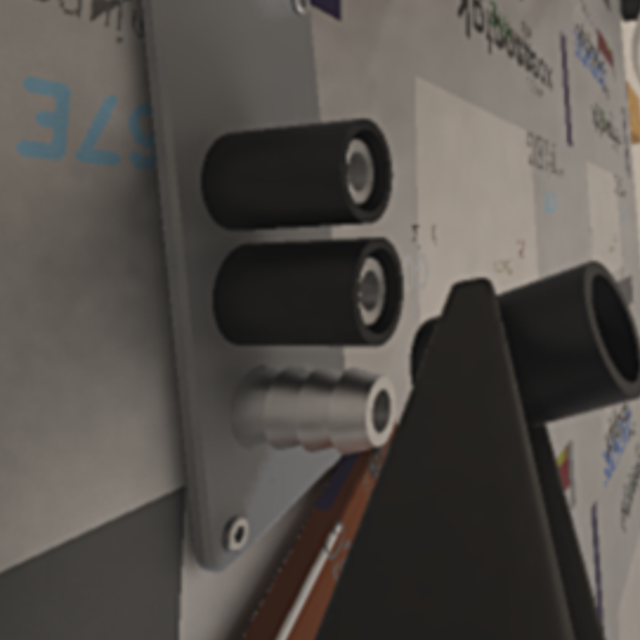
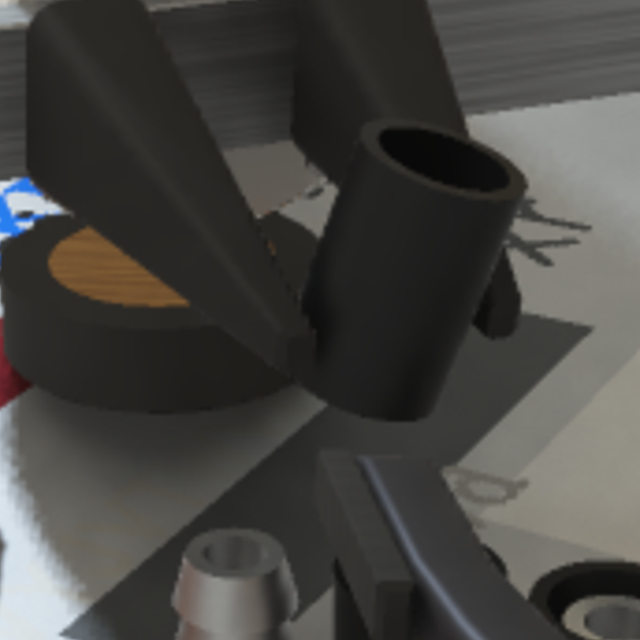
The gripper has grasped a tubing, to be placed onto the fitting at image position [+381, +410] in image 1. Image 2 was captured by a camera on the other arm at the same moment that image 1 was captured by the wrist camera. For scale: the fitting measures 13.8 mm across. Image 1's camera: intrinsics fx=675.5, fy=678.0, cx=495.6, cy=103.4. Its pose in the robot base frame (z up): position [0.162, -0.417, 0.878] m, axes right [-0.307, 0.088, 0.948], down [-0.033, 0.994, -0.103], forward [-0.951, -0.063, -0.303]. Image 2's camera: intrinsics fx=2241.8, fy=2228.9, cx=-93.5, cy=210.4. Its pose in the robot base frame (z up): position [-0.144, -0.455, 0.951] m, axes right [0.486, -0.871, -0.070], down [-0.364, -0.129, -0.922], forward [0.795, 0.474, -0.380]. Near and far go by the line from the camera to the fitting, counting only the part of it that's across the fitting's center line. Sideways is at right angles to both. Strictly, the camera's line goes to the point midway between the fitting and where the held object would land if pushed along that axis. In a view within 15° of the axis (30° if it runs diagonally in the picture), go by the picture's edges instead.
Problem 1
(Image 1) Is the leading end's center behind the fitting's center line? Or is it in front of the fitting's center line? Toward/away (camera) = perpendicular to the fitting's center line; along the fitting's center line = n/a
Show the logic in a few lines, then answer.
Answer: Image 1: leading end at [445, 380], fitting at [381, 410]
Image 2: leading end at [357, 377], fitting at [234, 553]
Let g be the gap along the axis, d the offset away from image 1's camera, and s the offset downward in image 1
s ≈ -4.7 mm
In image 1 it looks 8.9 mm out along the axis: 0.89 g + 0.46 d + 0.01 s = 8.9
In image 2 it looks 19.2 mm out along the axis: 0.85 g - 0.38 d + 0.35 s = 19.2
Solving: g = 17.8 mm, d = -15.0 mm
=> In front
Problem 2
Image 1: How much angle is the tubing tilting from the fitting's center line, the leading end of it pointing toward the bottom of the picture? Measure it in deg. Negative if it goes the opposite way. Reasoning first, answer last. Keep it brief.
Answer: Leading end at [445, 380]
20 mm back along its center line: [566, 342]
If it were straight, that would be at [580, 383]
The difference has a component of 39.2 px toward the top of the picture
At about 7.82 px/mm, that's 39.2 / 7.82 = 5.0 mm
Its rear end leans asin(5.0 / 20) = 14° that way, so its leading end points toward the bottom of the picture
=> 14
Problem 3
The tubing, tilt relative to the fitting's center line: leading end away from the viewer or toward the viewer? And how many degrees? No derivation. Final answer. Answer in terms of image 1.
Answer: Away, 11 degrees
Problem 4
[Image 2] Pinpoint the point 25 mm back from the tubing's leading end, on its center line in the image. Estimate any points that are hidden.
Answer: [435, 179]
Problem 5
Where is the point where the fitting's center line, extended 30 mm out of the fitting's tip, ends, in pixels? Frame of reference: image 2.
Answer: [230, 307]
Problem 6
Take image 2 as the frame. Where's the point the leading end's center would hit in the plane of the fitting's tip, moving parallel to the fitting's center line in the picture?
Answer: [356, 517]
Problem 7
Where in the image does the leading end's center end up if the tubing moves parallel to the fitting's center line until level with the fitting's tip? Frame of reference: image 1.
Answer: [339, 377]
